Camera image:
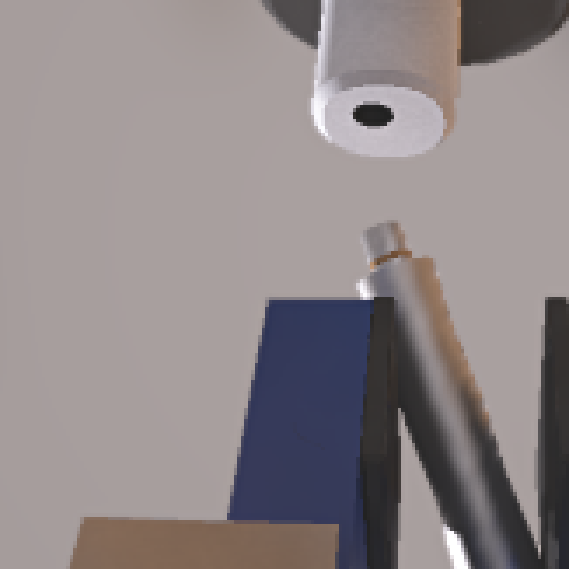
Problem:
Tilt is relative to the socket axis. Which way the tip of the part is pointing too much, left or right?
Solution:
It points too much to the left.
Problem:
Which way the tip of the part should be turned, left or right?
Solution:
It should be turned to the right.
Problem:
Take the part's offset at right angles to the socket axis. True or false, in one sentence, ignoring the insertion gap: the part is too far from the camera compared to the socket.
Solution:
False, it is not too far from the camera.
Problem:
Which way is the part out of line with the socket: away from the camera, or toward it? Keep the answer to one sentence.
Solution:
It is out of line toward the camera.
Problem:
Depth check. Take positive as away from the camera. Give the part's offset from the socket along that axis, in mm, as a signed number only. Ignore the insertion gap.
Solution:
-3.8
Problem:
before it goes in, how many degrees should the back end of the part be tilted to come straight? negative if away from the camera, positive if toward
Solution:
+14°
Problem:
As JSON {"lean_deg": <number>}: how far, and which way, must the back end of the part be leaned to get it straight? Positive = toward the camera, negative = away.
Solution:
{"lean_deg": 14}
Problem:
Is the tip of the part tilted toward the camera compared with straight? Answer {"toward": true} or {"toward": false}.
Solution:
{"toward": true}
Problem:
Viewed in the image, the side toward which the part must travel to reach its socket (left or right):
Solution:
Left
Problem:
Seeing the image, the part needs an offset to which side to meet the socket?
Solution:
The left
